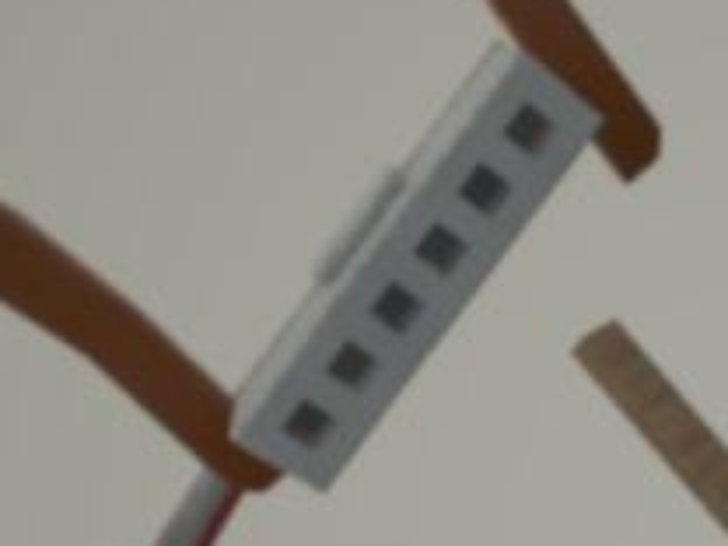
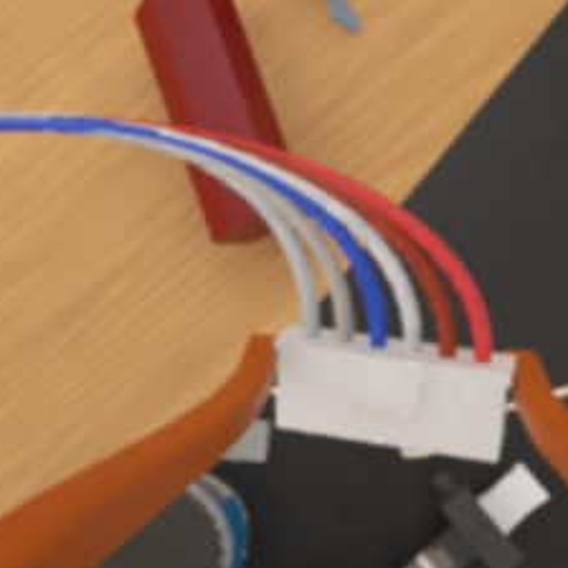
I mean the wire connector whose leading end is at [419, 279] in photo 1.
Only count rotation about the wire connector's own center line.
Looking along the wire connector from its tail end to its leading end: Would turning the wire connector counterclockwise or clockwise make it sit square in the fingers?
Counterclockwise

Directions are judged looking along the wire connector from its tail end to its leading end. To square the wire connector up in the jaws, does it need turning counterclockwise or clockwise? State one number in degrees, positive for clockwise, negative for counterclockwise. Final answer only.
-12.5

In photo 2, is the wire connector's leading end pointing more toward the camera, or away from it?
Away

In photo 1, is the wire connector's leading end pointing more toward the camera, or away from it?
Toward

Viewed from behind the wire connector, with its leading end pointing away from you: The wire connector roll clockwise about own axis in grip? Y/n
Yes
